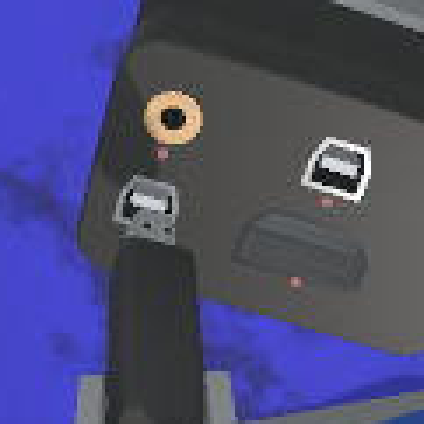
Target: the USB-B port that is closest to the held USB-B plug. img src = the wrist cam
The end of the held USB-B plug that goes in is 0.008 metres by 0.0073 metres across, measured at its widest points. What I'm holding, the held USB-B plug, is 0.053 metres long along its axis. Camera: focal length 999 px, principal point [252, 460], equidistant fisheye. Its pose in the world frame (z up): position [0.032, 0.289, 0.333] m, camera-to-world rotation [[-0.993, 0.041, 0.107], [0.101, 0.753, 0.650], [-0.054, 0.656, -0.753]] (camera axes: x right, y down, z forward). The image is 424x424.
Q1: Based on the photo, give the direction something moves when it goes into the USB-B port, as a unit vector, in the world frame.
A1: [0.00, 0.00, -1.00]
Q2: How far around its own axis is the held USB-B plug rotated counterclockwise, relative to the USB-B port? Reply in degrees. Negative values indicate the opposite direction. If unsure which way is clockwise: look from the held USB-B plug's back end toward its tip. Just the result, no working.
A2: -3
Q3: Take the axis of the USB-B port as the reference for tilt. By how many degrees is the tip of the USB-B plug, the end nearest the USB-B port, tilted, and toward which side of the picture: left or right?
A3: 9° to the left
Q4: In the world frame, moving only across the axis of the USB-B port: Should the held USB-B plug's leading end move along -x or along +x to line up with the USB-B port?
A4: +x
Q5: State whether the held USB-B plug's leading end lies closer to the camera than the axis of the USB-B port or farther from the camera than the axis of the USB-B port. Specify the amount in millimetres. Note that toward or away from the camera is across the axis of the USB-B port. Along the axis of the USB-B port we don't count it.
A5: closer, 1.1 mm
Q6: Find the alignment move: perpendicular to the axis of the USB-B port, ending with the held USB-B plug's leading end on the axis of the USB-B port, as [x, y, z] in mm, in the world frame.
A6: [2.0, 0.2, 0.0]
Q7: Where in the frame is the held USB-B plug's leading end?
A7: [151, 229]
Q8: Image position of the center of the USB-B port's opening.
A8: [148, 204]
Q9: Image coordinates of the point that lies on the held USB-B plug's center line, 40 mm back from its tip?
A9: [154, 374]
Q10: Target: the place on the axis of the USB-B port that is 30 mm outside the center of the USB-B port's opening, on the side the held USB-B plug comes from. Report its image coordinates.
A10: [121, 291]
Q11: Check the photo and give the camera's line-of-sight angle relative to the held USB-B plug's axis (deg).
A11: 30°
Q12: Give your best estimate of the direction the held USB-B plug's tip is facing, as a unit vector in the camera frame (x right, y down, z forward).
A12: [-0.09, -0.69, 0.72]
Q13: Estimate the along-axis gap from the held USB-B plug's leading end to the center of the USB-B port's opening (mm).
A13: 10.4 mm
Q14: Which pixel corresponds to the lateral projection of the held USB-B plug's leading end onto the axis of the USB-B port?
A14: [139, 231]
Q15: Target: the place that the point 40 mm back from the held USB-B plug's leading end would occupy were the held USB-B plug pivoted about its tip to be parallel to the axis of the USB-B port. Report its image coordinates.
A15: [111, 365]
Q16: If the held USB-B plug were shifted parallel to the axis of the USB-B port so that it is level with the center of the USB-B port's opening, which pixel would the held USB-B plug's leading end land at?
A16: [159, 202]
